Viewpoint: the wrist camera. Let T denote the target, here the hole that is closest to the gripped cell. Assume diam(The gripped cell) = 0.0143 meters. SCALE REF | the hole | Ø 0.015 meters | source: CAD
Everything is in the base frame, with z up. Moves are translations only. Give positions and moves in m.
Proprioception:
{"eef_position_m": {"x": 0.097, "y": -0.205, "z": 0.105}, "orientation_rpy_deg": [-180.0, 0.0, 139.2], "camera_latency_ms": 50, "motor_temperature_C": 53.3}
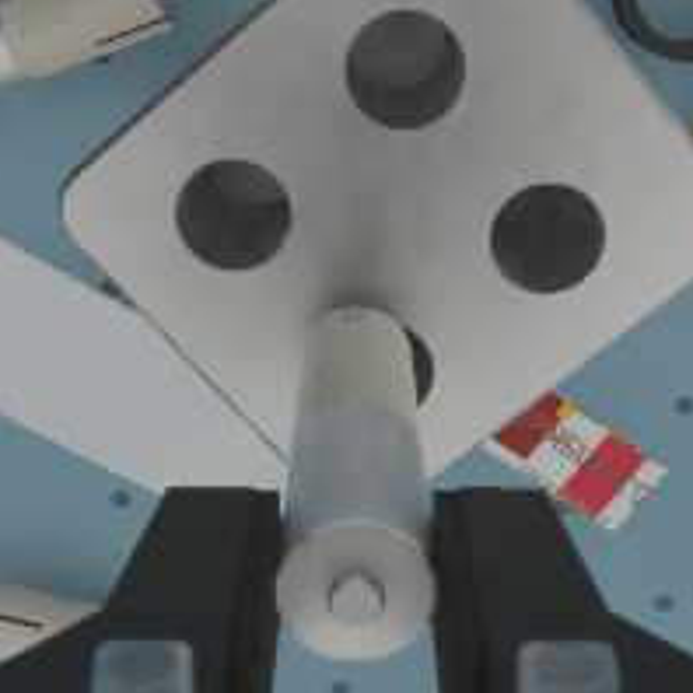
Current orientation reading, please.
[-180.0, 0.0, 139.2]

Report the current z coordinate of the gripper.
0.105 m

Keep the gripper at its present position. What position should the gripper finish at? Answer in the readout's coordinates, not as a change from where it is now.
{"x": 0.097, "y": -0.205, "z": 0.105}
